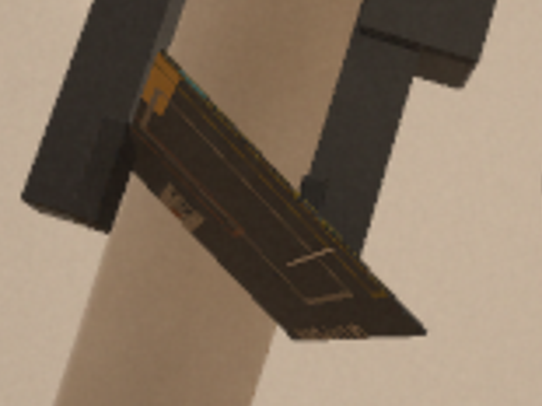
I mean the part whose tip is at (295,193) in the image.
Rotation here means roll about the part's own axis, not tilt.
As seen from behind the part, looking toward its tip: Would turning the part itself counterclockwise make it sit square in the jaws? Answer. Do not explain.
No
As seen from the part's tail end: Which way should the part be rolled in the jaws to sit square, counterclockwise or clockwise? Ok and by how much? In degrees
28° clockwise
